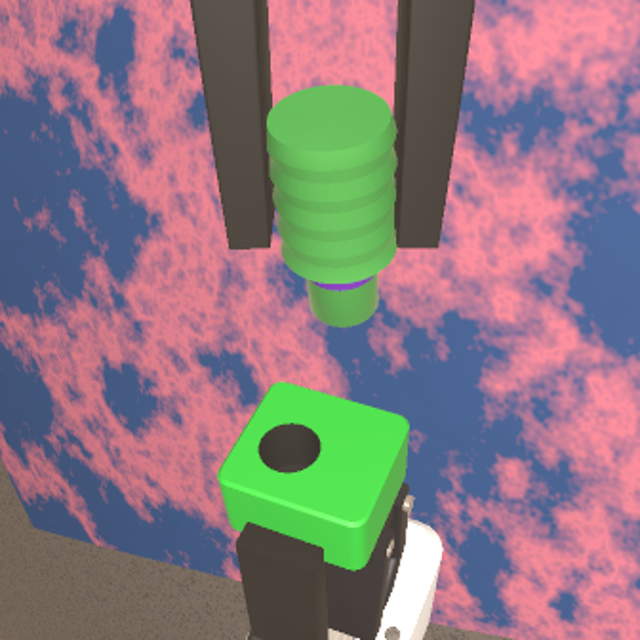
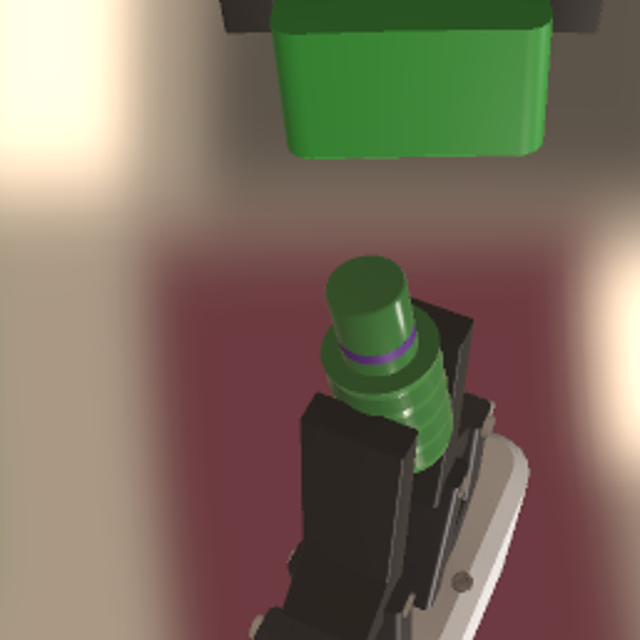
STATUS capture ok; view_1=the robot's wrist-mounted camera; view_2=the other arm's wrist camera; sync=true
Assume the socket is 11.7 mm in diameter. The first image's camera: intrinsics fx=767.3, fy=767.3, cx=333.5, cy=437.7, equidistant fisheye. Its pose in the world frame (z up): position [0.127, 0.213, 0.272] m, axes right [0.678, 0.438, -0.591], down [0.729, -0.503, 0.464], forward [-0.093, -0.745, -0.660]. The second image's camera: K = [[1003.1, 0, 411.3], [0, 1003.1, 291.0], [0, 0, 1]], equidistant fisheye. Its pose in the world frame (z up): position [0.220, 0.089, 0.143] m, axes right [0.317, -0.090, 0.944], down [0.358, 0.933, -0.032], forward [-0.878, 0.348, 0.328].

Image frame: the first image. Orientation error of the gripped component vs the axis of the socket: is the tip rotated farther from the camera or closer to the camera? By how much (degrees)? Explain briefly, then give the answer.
If it were straight, the gripped component would be seen about 49° from end-on
It's seen about 43° from end-on
Its rear end leans 49 - 43 = 6° closer to the camera, so its tip points farther from the camera
=> 6° farther
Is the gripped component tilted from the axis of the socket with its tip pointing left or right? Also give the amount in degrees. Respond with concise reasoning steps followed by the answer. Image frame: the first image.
Tip at [344, 302]
30 mm back along its center line: [331, 149]
If it were straight, that would be at [339, 137]
The difference has a component of 9.4 px left
At about 7.52 px/mm, that's 9.4 / 7.52 = 1.3 mm
Its rear end leans asin(1.3 / 30) = 2° that way, so its tip points right
=> 2° right
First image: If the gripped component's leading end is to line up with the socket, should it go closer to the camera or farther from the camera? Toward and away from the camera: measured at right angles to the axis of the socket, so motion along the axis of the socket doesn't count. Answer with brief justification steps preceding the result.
The first image: tip at [344, 302], socket at [289, 447]
The second image: tip at [364, 283], socket at [429, 57]
Let g be the gap along the axis, d the offset away from the first image's camera, and s the offset to the right in the first image
s ≈ 11.1 mm
In the first image it looks 21.9 mm out along the axis: 0.62 g + 0.78 d - 0.05 s = 21.9
In the second image it looks 29.6 mm out along the axis: 0.83 g - 0.25 d + 0.51 s = 29.6
Solving: g = 30.3 mm, d = 4.7 mm
=> closer
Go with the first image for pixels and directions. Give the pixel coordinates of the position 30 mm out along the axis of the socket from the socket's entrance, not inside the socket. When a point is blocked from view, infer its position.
[275, 329]
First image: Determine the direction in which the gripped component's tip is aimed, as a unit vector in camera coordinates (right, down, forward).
[0.07, 0.54, 0.84]
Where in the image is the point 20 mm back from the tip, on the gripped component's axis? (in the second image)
[386, 375]
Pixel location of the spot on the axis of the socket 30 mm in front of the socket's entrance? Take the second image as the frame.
[432, 238]
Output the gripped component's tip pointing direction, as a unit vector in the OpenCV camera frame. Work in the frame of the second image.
[-0.13, -0.67, -0.73]
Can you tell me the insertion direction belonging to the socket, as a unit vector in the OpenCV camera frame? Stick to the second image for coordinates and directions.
[-0.02, -0.67, -0.74]
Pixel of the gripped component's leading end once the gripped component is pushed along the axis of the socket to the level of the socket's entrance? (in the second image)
[349, 99]
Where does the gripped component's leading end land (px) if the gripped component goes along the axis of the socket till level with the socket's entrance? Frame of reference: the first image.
[347, 424]
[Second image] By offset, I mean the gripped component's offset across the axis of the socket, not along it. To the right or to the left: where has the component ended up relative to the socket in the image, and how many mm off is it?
To the left, 9.4 mm
